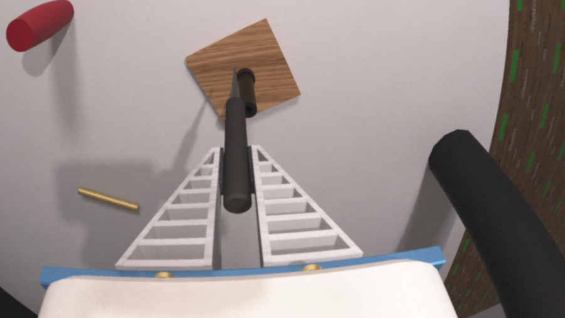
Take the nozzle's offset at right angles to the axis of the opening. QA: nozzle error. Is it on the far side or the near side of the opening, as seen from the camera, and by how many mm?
Near side, 34 mm
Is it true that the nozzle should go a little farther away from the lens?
Yes
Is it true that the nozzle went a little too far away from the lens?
No
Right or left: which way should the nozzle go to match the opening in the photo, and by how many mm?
Right, 8 mm
